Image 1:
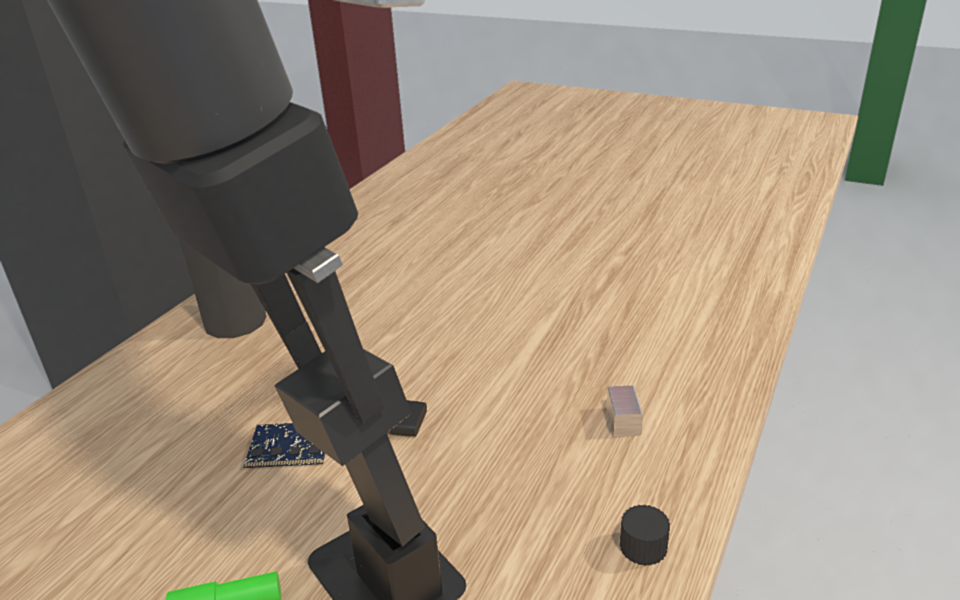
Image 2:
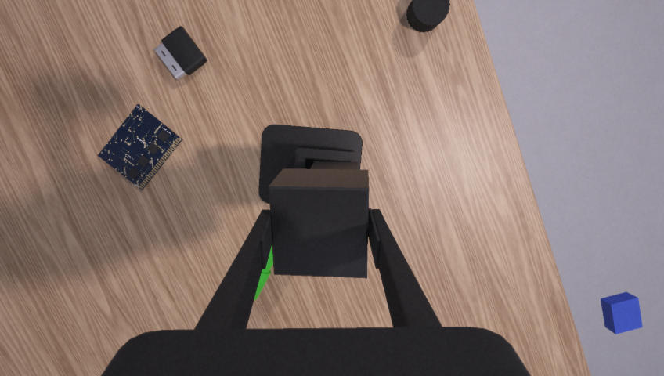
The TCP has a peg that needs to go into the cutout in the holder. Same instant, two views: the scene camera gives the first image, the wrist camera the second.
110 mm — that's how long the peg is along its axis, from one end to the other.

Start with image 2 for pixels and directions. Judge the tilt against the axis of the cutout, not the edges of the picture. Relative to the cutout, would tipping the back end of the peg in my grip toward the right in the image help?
Yes
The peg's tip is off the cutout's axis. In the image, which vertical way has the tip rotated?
Up
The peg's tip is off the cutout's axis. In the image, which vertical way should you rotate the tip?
Down
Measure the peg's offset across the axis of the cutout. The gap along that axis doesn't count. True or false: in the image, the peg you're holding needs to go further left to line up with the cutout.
True
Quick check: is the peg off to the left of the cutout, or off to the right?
It's off to the right.
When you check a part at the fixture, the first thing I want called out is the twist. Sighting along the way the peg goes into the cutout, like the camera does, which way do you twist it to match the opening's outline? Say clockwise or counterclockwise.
clockwise
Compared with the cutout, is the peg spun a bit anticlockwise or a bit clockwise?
anticlockwise
